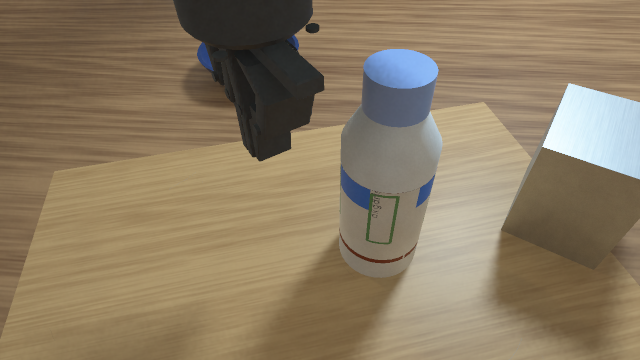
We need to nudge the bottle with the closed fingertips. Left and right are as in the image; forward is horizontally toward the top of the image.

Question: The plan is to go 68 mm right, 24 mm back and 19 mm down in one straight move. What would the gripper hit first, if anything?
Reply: The bottle
